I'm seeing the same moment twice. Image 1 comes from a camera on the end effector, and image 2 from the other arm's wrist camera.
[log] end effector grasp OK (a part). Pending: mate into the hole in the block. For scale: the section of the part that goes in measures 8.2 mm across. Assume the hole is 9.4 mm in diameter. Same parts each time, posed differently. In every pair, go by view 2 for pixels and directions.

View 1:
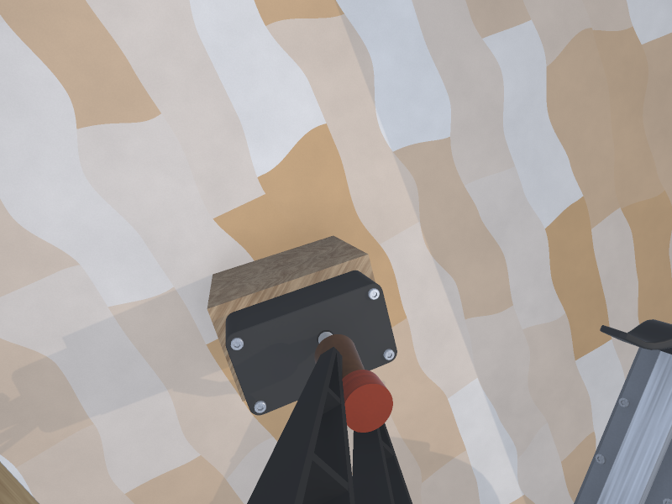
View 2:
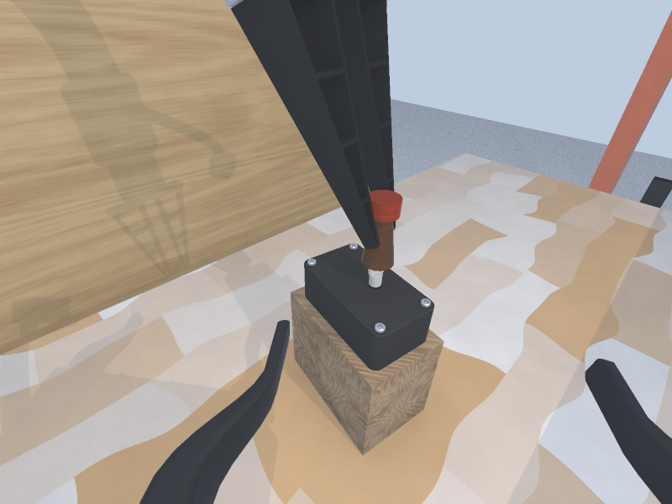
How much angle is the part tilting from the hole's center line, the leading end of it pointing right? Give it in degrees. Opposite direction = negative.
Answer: 0
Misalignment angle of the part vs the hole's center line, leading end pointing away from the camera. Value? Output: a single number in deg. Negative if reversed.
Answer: 0
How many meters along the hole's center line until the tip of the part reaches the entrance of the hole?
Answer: 0.001 m

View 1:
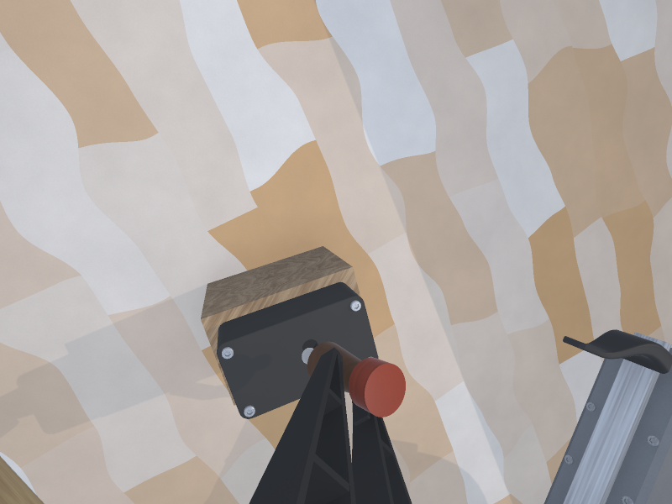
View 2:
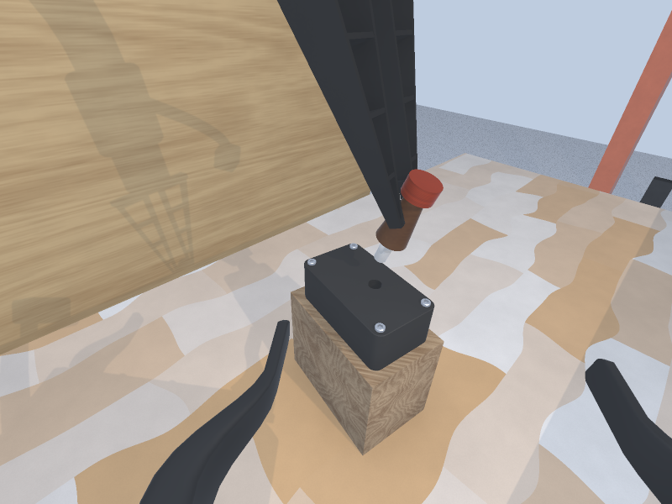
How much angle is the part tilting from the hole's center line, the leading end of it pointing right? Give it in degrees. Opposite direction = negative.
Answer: -18
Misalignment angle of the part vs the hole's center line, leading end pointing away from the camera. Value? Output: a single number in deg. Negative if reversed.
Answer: +9
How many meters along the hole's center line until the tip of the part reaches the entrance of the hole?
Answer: 0.017 m

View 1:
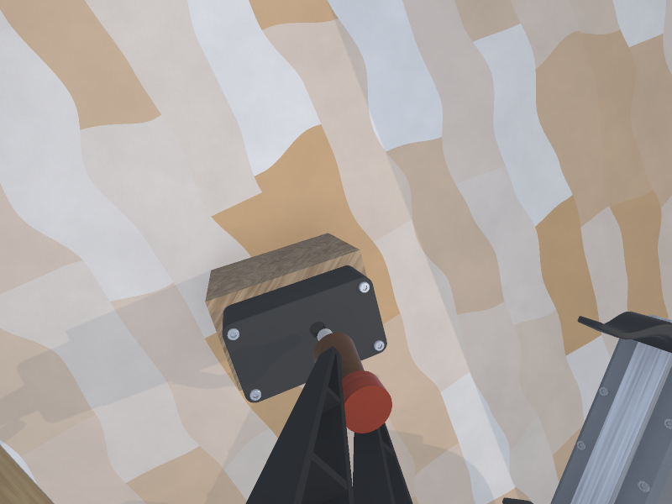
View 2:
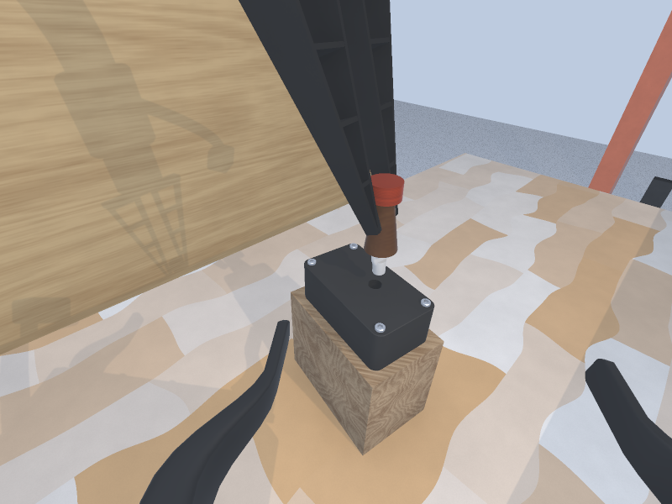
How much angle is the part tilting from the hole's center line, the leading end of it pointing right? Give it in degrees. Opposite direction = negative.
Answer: +2
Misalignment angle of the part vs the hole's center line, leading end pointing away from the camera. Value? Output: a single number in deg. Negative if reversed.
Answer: +1
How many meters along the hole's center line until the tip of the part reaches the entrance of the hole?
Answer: 0.011 m

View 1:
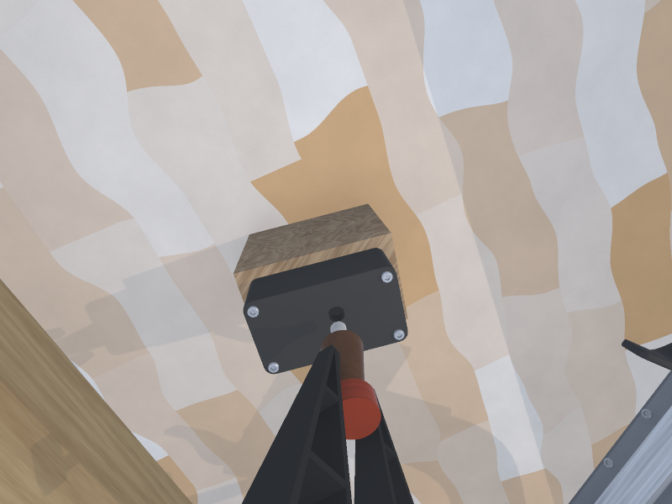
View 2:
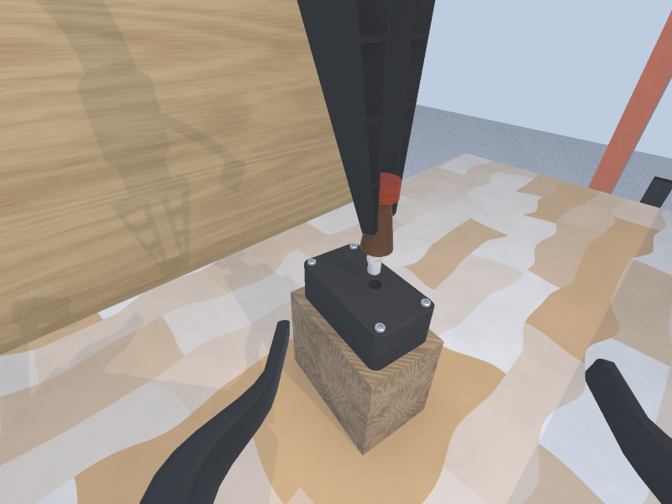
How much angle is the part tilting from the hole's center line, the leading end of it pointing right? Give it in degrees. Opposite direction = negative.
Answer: 0
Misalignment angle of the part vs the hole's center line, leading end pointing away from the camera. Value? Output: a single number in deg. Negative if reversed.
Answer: 0
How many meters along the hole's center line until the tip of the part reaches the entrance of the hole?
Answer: 0.011 m

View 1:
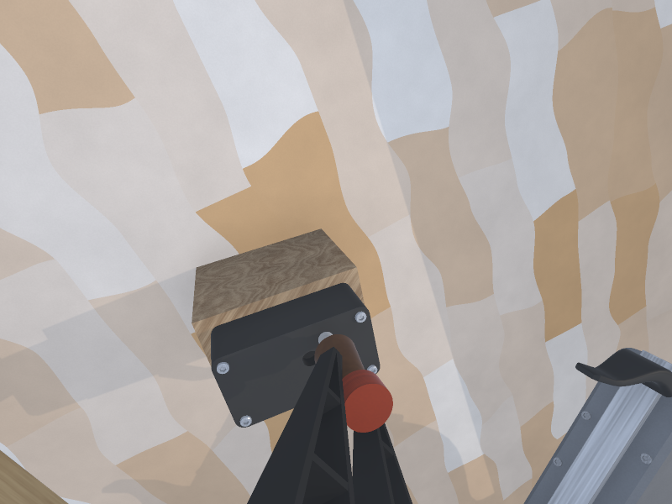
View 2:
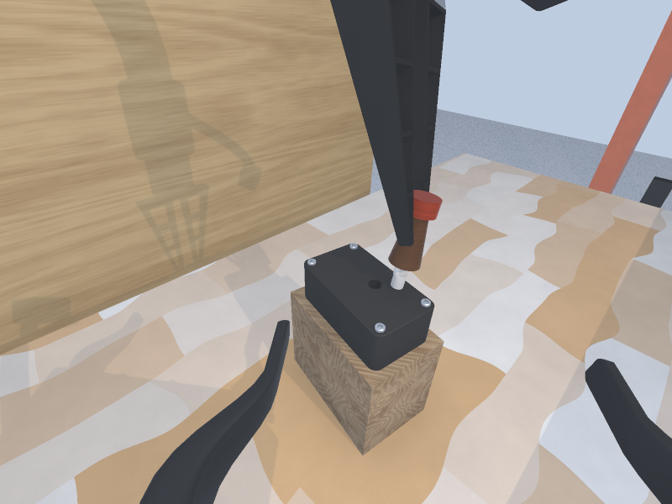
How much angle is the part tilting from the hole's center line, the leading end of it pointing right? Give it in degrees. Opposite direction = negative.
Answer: -7
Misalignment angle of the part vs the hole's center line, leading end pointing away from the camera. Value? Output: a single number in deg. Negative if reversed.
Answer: -7
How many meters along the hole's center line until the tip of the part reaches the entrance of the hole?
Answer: 0.001 m
